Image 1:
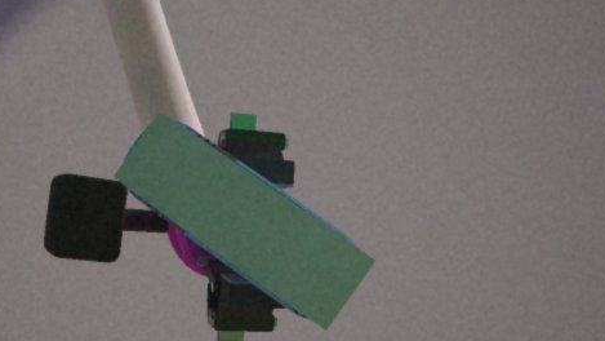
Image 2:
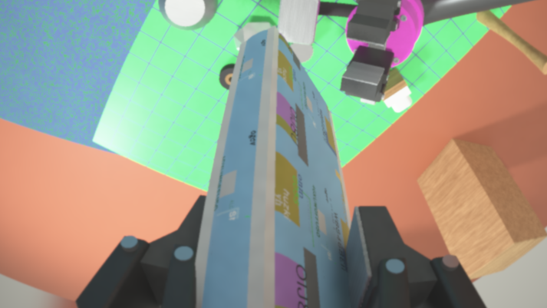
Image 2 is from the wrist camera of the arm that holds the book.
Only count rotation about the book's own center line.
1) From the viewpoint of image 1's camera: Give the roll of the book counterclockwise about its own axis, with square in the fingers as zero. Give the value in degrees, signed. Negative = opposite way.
-31.7

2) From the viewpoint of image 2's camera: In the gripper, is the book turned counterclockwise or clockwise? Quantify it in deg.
31.7° counterclockwise
